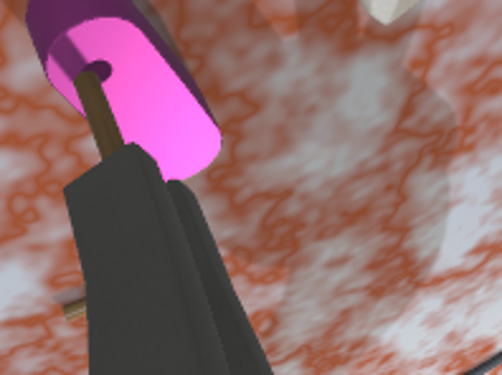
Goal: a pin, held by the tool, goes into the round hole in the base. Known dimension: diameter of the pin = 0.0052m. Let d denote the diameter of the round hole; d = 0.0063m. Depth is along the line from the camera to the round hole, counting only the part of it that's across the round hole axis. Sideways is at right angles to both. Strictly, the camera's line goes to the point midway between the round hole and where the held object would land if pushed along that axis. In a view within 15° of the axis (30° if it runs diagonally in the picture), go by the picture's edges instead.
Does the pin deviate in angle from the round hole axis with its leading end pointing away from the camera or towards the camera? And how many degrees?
Away, 1°
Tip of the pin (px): [85, 80]
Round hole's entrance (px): [96, 72]
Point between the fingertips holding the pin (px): [131, 193]
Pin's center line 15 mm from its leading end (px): [107, 135]
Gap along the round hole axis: 0.2 mm
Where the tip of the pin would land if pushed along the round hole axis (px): [85, 80]
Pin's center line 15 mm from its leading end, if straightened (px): [108, 136]
